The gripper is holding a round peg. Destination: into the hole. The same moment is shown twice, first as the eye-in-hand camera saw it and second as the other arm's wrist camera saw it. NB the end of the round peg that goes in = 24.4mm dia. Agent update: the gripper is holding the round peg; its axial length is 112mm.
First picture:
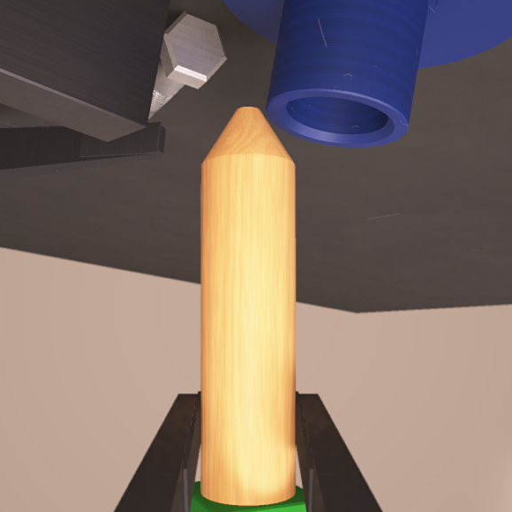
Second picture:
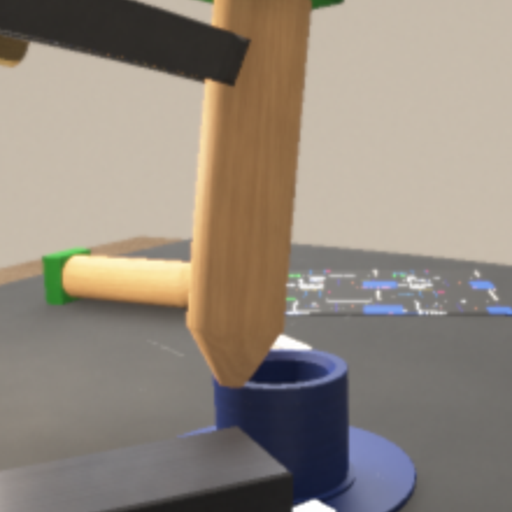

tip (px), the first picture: (248, 111)
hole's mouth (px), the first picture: (335, 122)
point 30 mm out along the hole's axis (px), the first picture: (315, 234)
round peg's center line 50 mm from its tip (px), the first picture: (248, 303)
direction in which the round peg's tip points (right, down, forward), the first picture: [0.00, -1.00, 0.02]
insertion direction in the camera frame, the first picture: [0.17, -0.98, 0.04]
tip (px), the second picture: (231, 384)
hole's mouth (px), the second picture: (280, 366)
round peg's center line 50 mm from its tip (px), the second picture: (246, 186)
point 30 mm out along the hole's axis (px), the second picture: (277, 259)
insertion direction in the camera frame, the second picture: [0.01, 0.94, 0.35]
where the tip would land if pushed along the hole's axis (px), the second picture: (232, 391)
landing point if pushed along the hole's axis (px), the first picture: (249, 104)

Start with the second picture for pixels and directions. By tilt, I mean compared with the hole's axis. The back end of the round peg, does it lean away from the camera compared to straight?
Yes

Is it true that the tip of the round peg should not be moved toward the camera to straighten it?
Yes

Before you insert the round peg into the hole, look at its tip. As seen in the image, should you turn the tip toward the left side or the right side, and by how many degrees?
The right side, 6 degrees

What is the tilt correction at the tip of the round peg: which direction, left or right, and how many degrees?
Right, 6°

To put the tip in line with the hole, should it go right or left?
right

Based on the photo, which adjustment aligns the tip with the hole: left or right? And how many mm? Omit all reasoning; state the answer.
right, 13 mm

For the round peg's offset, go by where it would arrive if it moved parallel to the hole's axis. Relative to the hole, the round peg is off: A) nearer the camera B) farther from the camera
A

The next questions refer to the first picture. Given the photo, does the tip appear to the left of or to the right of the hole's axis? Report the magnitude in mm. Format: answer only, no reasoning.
left, 23 mm

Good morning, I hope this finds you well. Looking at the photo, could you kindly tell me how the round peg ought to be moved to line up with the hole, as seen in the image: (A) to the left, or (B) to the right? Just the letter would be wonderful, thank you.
B

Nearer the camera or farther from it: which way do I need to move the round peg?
Farther from it.

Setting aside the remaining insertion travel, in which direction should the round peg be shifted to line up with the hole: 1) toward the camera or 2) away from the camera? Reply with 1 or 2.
2
